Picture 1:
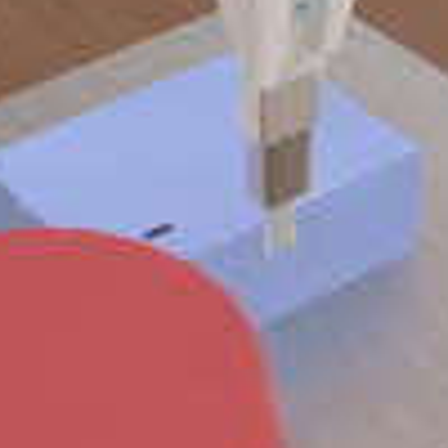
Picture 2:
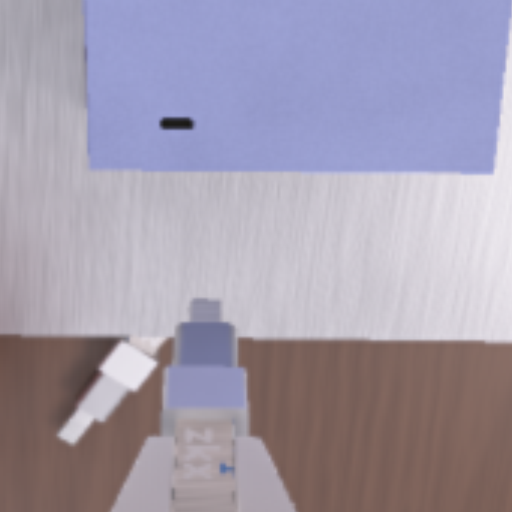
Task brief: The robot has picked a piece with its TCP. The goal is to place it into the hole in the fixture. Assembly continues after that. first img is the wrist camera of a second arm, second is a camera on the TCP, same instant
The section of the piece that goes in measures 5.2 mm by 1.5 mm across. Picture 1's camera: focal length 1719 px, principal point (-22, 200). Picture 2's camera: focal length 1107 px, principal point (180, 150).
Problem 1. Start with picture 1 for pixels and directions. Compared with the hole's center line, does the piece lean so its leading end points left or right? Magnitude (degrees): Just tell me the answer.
0°

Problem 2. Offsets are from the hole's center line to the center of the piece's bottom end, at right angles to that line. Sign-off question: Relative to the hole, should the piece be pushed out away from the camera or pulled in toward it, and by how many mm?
Out away from the camera, 18 mm

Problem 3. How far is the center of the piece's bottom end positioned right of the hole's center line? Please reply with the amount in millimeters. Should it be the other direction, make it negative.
+19

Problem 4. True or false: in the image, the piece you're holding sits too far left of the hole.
False

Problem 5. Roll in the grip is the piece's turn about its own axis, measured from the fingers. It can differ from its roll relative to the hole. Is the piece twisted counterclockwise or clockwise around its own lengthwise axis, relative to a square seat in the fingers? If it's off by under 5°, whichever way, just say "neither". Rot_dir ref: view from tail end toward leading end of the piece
neither
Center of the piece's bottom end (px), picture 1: (277, 247)
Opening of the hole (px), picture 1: (158, 231)
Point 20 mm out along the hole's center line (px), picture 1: (154, 134)
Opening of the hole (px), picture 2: (176, 123)
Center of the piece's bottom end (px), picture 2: (205, 302)
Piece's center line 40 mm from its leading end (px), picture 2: (204, 462)
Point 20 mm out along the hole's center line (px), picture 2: (172, 172)
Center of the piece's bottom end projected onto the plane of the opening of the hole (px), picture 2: (206, 270)
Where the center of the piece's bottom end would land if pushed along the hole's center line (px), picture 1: (277, 300)

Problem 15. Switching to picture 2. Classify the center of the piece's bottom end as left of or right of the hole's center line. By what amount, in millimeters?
Right, 6 mm

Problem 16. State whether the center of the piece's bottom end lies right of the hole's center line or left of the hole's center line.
Right

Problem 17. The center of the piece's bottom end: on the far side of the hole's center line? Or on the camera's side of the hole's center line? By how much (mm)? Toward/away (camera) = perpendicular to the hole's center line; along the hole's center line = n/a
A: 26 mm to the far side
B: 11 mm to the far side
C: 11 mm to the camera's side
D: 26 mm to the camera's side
A

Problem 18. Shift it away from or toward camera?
Toward
